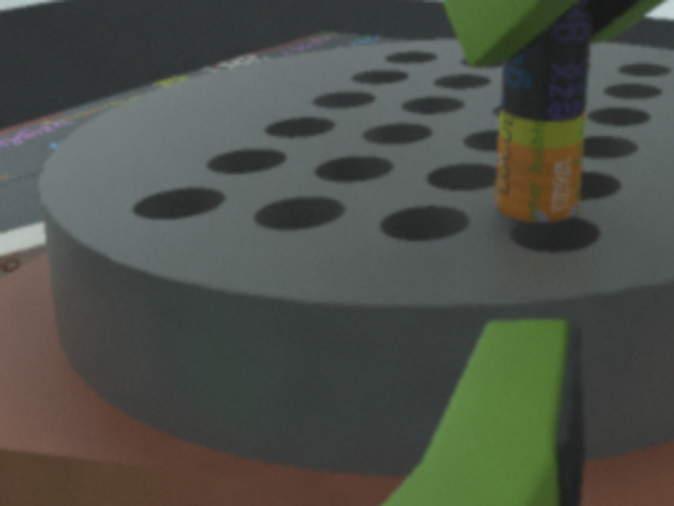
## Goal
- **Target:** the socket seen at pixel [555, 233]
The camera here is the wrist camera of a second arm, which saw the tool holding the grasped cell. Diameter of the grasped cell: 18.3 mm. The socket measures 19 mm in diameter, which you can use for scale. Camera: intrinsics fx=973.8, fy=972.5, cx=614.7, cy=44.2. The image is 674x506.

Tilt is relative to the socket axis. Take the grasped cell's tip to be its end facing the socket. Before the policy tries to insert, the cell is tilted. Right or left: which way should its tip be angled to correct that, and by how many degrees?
Right, 4 degrees
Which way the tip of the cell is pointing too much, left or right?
It points too much to the left.
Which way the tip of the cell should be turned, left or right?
It should be turned to the right.
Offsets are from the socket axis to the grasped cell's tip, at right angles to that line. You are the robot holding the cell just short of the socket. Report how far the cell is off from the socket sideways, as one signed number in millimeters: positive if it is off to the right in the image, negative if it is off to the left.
-4 mm
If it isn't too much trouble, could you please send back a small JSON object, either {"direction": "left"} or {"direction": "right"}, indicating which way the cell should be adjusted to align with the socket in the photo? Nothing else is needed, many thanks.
{"direction": "right"}
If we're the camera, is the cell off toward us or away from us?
away from us
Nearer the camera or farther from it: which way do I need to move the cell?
Nearer the camera.
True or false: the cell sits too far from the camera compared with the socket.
True
